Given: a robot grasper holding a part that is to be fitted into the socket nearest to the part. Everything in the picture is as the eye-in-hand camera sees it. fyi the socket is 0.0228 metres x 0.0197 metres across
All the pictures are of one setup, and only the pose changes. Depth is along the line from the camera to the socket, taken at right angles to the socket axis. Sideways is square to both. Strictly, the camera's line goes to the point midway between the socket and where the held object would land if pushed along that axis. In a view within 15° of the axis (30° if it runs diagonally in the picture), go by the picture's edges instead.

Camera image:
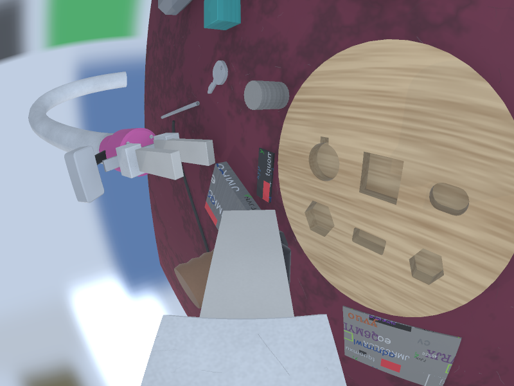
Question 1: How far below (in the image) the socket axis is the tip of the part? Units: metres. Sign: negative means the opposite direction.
0.0000

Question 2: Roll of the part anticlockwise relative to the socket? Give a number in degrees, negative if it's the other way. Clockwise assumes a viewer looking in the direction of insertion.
-0.9

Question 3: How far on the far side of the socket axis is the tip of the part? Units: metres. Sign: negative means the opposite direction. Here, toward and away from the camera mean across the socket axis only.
0.0056
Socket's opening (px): (318, 218)

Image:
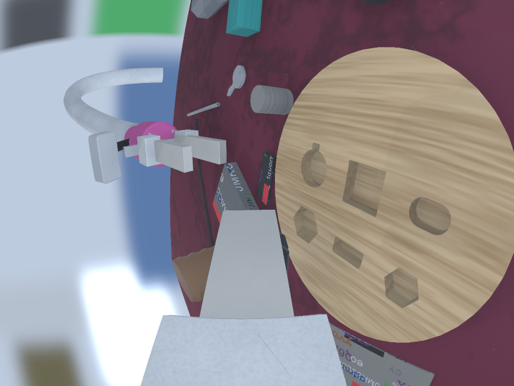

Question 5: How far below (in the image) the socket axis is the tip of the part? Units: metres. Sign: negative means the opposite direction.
0.0057

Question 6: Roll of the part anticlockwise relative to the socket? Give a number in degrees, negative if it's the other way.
0.0

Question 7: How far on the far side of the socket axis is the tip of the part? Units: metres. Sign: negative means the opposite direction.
-0.0023
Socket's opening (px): (305, 224)

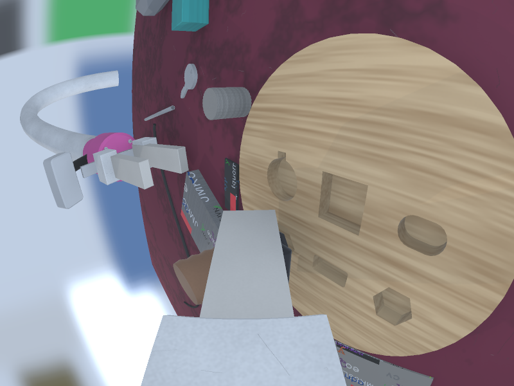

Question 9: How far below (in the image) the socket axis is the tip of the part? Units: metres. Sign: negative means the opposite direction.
0.0001

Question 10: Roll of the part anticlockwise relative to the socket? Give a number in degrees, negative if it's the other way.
0.0

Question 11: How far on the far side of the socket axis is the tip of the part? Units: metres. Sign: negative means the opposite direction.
-0.0001
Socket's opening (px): (279, 240)

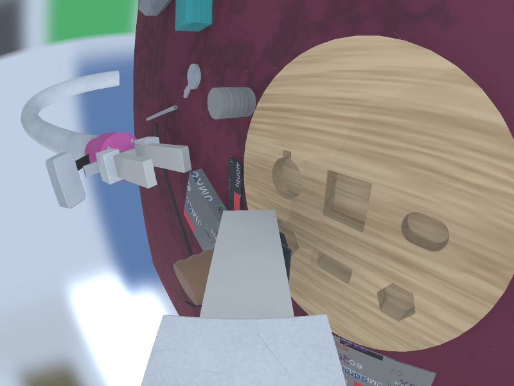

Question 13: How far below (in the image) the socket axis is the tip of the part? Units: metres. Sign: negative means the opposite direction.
0.0000

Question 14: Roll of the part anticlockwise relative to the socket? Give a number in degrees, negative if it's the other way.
0.0

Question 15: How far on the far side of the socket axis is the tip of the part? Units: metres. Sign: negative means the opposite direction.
0.0000
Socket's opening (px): (283, 238)

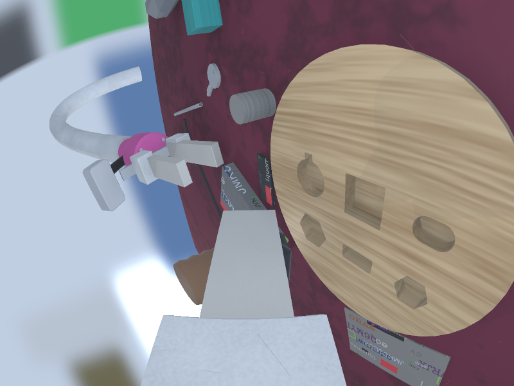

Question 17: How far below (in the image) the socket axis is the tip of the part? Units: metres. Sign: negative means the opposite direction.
-0.0045

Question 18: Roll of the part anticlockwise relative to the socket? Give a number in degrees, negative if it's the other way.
0.0

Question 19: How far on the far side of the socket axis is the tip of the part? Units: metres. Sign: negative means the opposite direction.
-0.0036
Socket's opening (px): (312, 230)

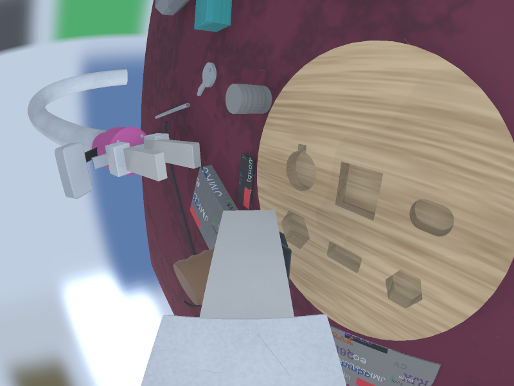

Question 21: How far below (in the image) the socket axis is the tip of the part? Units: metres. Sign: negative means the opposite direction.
0.0020

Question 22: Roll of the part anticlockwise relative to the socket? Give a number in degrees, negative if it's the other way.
0.0

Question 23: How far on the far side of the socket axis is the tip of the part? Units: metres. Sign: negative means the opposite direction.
0.0011
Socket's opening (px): (294, 230)

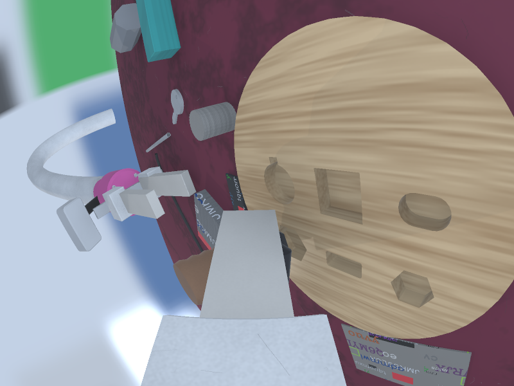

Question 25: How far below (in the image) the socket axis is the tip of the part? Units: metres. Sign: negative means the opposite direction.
-0.0049

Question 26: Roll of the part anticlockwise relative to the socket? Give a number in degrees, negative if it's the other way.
-9.1

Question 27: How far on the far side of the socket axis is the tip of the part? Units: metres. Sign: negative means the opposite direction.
0.0015
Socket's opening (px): (290, 243)

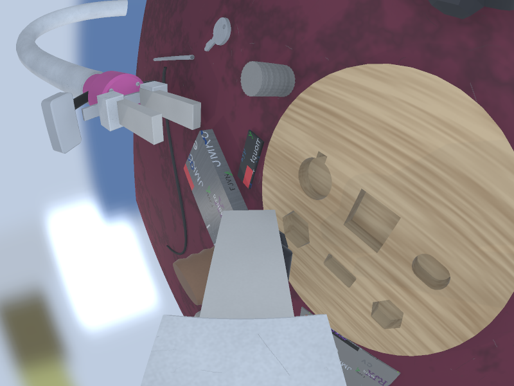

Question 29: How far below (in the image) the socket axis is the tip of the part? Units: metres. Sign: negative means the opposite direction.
0.0011

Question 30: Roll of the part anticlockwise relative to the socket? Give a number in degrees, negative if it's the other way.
13.7

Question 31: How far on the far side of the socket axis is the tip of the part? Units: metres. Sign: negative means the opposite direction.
0.0016
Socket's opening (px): (295, 229)
